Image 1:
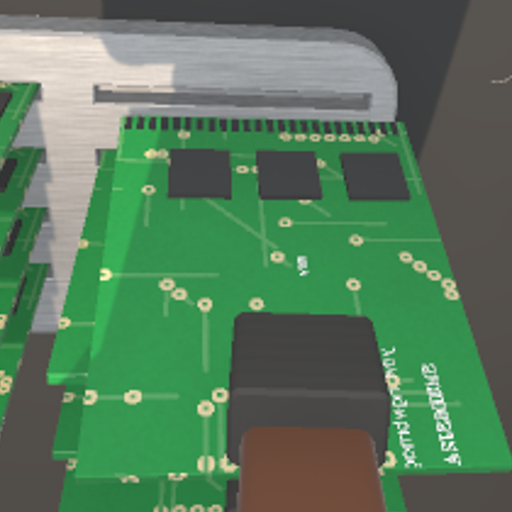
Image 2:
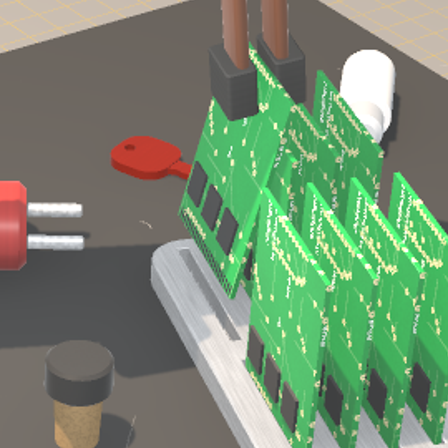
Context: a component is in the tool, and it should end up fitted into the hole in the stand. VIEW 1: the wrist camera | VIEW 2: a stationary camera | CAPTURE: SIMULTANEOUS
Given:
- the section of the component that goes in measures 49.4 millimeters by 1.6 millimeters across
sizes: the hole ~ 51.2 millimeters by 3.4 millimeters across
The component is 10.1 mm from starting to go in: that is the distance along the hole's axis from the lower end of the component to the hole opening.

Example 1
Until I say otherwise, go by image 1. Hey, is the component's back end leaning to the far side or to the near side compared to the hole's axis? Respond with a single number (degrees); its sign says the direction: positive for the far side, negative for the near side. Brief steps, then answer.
Leading end at [264, 121]
30 mm back along its center line: [277, 247]
If it were straight, that would be at [279, 212]
The difference has a component of 37.5 px to the far side
At about 5.86 px/mm, that's 37.5 / 5.86 = 6.4 mm
Its back end leans asin(6.4 / 30) = 12° that way, so its leading end points to the near side
=> 12
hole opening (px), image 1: [234, 99]
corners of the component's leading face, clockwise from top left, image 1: [124, 114], [400, 121], [398, 128], [125, 122]
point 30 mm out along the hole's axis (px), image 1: [241, 178]
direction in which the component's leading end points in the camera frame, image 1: [-0.08, -0.62, 0.78]
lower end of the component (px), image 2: [205, 256]
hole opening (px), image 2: [209, 292]
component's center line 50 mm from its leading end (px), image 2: [250, 109]
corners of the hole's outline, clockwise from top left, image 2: [178, 248], [188, 247], [241, 338], [230, 340]
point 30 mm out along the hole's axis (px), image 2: [215, 208]
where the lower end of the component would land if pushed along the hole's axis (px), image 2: [203, 284]
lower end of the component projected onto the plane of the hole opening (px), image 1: [261, 98]
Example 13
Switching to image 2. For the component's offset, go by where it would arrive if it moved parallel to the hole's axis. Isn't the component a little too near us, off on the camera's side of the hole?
No
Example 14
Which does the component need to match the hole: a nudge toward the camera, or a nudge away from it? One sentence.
It needs a nudge toward the camera.
